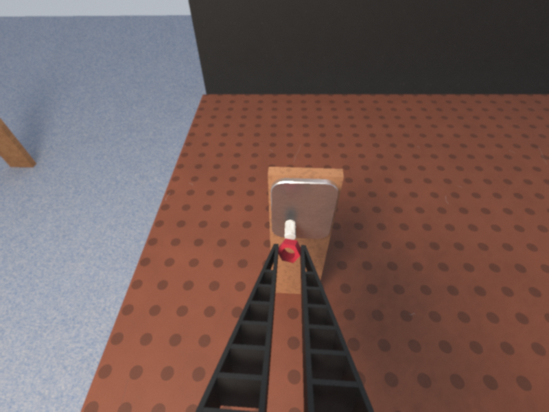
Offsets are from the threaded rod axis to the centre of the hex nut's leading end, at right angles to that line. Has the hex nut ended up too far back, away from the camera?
No

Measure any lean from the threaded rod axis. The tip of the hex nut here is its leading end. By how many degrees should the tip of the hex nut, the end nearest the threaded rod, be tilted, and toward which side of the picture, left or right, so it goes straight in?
12° to the left

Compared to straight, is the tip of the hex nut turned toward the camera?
No

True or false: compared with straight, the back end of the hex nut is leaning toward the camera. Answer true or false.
true

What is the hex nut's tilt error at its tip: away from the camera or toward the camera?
The tip is off by 22° away from the camera.
